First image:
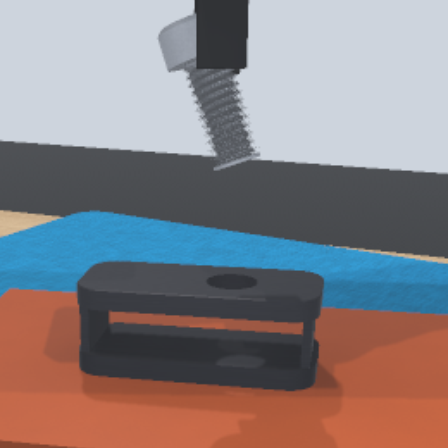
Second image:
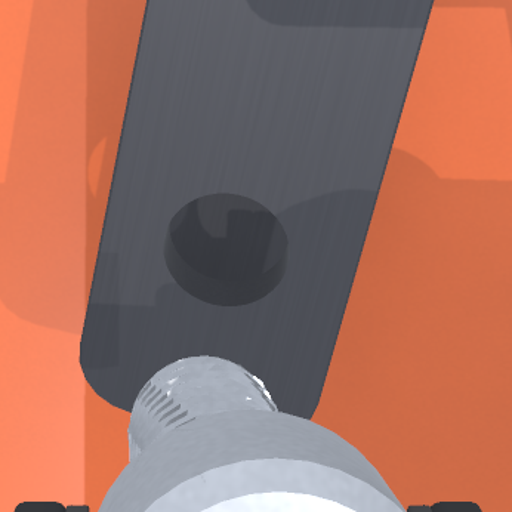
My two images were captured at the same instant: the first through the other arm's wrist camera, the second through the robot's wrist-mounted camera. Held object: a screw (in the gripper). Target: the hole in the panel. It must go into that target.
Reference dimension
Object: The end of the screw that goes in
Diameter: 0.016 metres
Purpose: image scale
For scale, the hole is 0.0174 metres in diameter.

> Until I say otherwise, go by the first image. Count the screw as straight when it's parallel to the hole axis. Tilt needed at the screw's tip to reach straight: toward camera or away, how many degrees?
Away, 10°

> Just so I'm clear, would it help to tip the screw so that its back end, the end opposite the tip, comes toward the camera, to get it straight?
Yes

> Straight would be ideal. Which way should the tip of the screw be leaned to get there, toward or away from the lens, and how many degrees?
Away from the lens, 10°

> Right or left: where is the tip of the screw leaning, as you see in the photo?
right
